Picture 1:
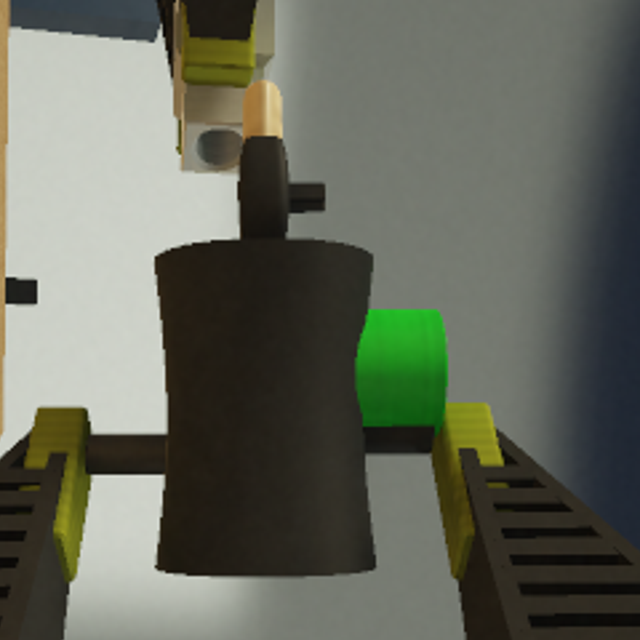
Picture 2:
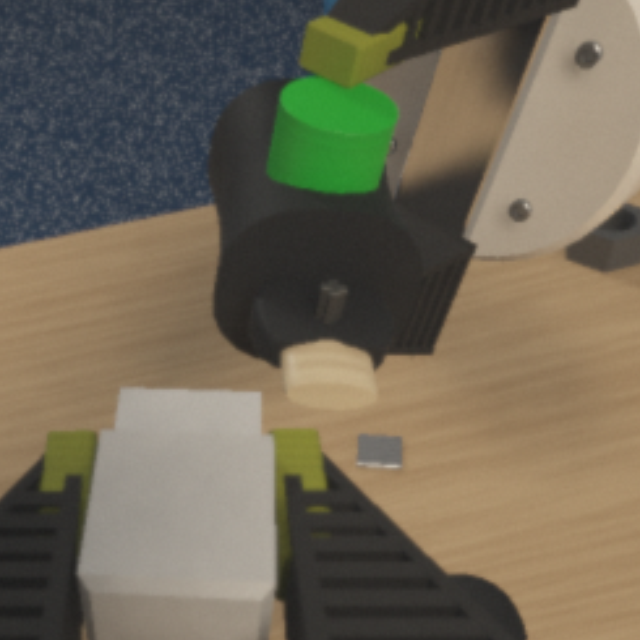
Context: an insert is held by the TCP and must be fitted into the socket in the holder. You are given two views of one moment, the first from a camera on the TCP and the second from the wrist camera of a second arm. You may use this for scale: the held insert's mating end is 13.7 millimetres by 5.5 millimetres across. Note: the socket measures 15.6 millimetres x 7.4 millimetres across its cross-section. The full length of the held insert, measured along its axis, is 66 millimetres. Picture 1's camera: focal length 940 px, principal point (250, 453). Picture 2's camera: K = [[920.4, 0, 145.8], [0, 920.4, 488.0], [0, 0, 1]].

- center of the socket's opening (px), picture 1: (218, 151)
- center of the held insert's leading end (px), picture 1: (262, 99)
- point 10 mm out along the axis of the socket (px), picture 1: (217, 211)
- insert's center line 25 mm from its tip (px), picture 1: (263, 275)
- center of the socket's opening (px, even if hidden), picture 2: (190, 418)
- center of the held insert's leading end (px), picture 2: (331, 396)
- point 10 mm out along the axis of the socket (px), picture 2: (193, 374)
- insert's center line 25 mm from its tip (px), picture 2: (314, 289)
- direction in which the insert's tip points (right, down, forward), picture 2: [-0.03, 0.75, -0.66]
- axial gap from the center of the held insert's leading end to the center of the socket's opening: 0.5 mm
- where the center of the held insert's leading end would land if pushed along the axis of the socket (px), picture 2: (331, 398)
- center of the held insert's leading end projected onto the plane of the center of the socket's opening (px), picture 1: (262, 96)
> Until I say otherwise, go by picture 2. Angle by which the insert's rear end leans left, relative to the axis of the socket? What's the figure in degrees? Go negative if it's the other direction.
+3
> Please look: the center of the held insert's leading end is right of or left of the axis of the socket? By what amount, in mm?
20.4 mm right
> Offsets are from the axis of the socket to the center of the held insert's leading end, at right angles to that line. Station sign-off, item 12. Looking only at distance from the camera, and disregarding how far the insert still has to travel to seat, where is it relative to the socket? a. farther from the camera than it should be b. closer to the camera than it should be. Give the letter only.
b
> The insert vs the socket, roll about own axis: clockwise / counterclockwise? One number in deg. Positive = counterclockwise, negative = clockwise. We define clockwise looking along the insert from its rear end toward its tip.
+6
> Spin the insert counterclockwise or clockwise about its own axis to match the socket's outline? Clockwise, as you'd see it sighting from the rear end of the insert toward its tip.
clockwise
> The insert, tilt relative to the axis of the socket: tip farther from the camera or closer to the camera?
farther
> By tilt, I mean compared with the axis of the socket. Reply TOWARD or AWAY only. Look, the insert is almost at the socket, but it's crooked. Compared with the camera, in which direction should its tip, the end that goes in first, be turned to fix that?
TOWARD
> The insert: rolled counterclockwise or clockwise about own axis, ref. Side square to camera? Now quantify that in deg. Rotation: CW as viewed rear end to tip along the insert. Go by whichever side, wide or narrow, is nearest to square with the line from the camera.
19° counterclockwise
